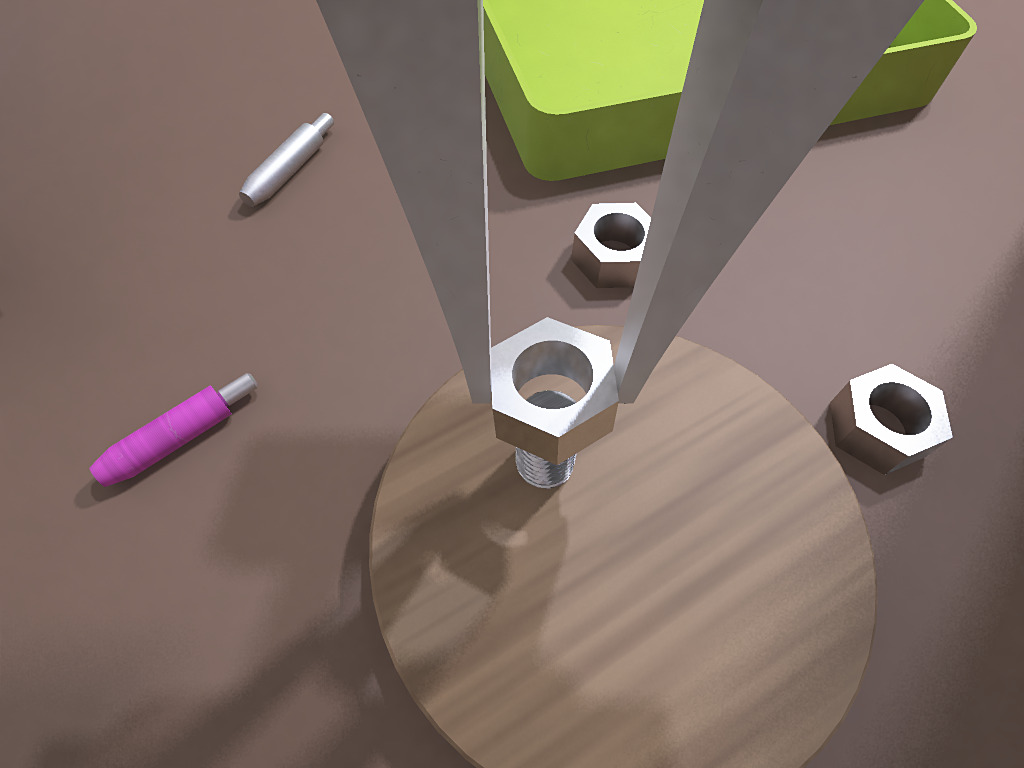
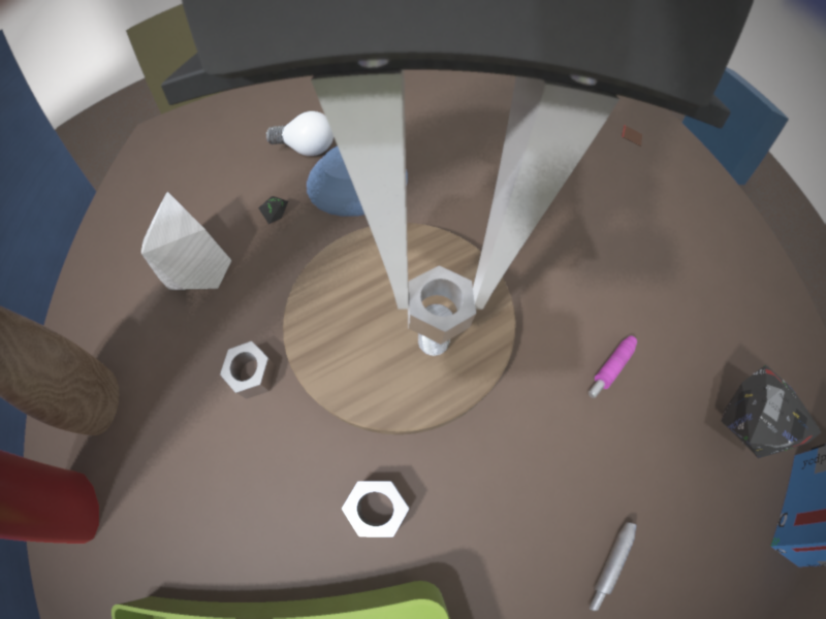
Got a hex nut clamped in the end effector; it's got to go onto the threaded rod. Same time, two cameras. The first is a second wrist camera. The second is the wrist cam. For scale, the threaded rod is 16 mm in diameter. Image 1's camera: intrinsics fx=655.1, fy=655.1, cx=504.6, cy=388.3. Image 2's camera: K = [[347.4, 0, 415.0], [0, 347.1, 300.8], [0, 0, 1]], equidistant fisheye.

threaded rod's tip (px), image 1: (550, 417)
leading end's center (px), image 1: (551, 406)
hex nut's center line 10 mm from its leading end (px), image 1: (552, 382)
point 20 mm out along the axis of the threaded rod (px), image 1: (557, 373)
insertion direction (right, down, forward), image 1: [0.00, 0.50, 0.87]
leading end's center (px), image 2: (438, 312)
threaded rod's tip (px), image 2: (436, 318)
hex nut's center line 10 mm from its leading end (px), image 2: (440, 301)
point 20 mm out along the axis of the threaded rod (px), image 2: (439, 295)
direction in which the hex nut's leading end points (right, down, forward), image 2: [-0.06, 0.48, 0.88]
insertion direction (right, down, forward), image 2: [0.00, 0.50, 0.87]
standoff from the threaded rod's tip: 6 mm
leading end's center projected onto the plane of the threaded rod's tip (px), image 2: (437, 318)
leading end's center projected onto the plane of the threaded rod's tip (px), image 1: (550, 417)

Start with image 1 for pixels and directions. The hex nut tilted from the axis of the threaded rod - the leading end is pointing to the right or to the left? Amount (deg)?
right, 3 degrees

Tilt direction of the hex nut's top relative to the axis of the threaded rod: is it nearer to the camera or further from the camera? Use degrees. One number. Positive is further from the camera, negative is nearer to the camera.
+1

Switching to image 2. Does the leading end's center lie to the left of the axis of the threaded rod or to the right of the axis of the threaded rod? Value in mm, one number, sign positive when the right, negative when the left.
0

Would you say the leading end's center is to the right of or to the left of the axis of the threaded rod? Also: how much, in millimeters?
0 mm
